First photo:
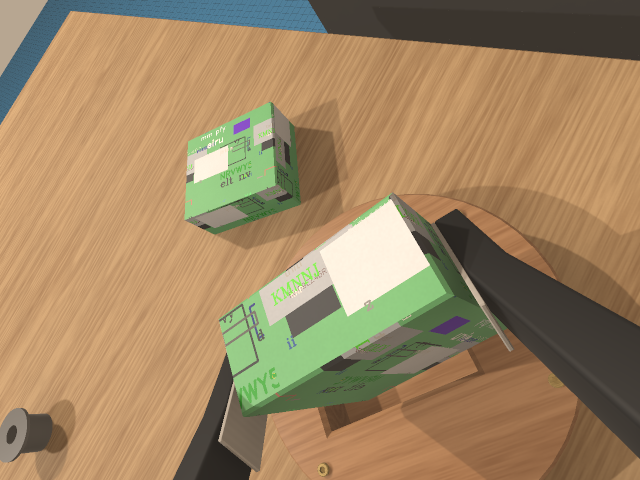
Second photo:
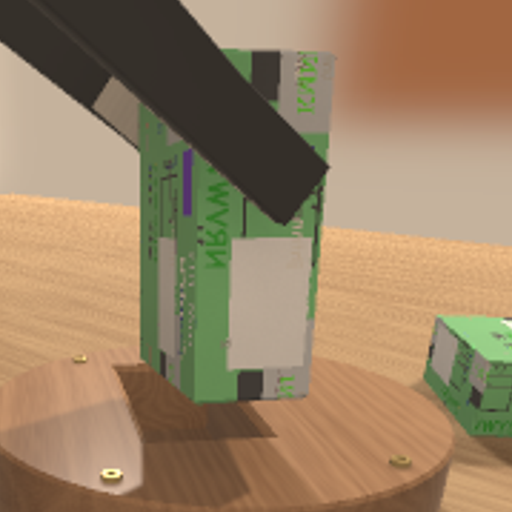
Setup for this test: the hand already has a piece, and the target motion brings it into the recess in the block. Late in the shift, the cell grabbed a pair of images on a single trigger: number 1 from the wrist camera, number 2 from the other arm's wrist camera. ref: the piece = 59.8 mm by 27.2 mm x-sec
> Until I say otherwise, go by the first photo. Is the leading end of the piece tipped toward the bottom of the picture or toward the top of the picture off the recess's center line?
up

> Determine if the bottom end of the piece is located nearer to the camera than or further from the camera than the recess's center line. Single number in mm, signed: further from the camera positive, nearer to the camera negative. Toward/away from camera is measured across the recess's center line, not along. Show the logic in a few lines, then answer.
The first photo: leading end at [418, 330], recess at [383, 363]
The second photo: leading end at [213, 377], recess at [183, 396]
Let g be the gap along the axis, d the offset away from the first photo's camera, and s the offset downward in the first photo
s ≈ -16.0 mm
In the first photo it looks -11.3 mm out along the axis: 0.33 g + 0.93 d + 0.13 s = -11.3
In the second photo it looks 5.1 mm out along the axis: 0.95 g + 0.29 d + 0.15 s = 5.1
Solving: g = 12.2 mm, d = -14.3 mm
Answer: -14.3

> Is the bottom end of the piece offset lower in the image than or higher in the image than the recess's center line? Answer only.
higher

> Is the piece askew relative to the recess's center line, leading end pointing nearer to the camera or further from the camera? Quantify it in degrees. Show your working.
If it were straight, the piece would be seen about 16° from end-on
It's seen about 21° from end-on
Its back end leans 21 - 16 = 5° further from the camera, so its leading end points nearer to the camera
Answer: nearer, 5°

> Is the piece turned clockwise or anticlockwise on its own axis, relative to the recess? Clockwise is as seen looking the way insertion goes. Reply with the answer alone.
anticlockwise
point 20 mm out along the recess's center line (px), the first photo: [364, 359]
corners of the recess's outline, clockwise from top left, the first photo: [306, 357], [437, 293], [477, 370], [329, 432]
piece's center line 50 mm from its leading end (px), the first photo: [351, 317]
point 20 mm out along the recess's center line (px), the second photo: [186, 329]
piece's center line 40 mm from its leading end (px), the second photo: [218, 214]
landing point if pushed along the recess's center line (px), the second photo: [210, 421]
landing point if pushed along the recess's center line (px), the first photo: [426, 334]

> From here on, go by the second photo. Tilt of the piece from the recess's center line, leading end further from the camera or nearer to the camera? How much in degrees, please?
nearer, 7°
